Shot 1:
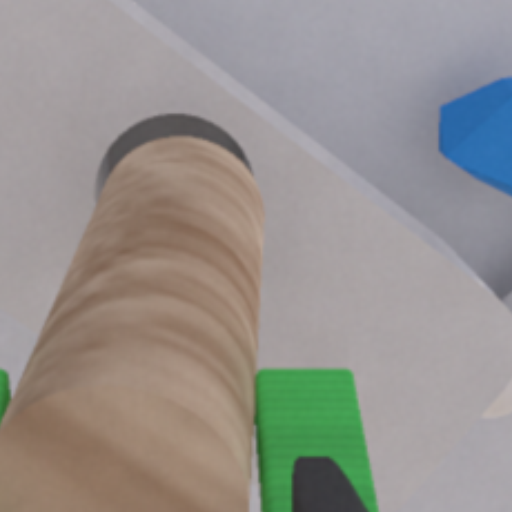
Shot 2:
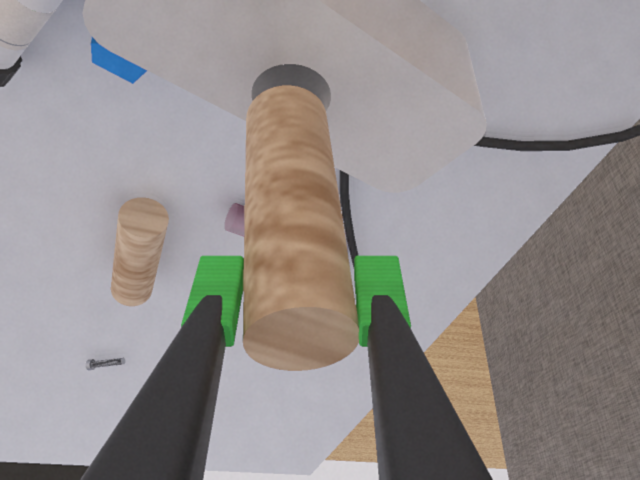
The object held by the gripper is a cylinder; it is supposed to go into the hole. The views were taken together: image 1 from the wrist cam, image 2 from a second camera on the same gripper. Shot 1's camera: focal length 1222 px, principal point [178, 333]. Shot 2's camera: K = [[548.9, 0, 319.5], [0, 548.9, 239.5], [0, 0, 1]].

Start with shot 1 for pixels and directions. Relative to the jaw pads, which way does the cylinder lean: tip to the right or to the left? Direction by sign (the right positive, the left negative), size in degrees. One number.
4.7

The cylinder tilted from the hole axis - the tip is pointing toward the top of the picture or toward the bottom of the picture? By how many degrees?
up, 7.9 degrees

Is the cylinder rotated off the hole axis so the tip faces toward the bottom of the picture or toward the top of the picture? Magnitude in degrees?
up, 7.9 degrees
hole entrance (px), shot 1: [175, 194]
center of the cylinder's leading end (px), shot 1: [181, 217]
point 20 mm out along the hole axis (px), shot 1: [174, 219]
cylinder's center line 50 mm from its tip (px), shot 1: [147, 361]
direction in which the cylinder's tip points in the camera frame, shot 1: [0.08, -0.42, 0.90]
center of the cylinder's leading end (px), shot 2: [286, 121]
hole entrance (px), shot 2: [291, 96]
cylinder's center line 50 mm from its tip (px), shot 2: [294, 237]
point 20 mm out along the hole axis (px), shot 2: [289, 140]
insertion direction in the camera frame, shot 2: [0.00, -0.82, 0.57]
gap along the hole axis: 1.26 cm
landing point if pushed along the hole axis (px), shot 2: [288, 94]
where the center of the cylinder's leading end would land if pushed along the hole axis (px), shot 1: [181, 201]

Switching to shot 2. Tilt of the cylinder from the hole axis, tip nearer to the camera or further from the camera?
further
